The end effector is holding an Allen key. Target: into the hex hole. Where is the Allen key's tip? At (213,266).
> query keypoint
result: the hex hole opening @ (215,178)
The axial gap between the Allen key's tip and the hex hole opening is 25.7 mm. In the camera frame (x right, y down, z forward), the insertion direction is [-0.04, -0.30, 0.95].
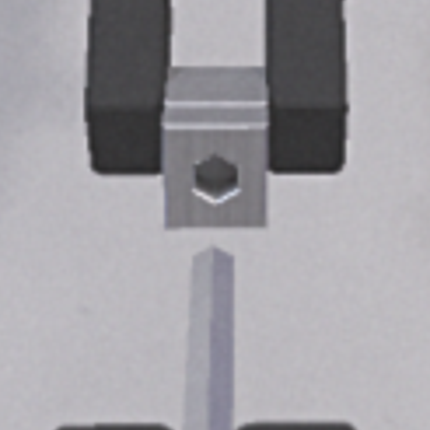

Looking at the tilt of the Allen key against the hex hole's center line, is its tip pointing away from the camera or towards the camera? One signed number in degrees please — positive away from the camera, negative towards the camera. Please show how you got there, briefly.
If it were straight, the Allen key would be seen about 23° from end-on
It's seen about 23° from end-on
Its rear end leans 23 - 23 = 0°
Final answer: 0
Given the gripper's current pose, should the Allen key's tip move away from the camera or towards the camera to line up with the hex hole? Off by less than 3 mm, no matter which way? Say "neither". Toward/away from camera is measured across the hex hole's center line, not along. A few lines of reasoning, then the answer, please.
Tip at (213,266), hex hole at (215,178)
Gap along the axis ≈ 25.7 mm
Pushed straight in, it lands at (215,178)
Its miss has a component of 0.0 px away from the camera
Scale that way ≈ 8.32 px/mm
Offset = 0.0 / 8.32 = 0.0 mm
Final answer: neither
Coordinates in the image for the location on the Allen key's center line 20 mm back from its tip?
(210,350)
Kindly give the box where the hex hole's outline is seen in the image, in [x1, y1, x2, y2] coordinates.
[193, 156, 237, 200]
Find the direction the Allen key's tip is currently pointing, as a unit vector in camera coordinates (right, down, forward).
[-0.04, -0.30, 0.95]
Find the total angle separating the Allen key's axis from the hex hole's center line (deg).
0
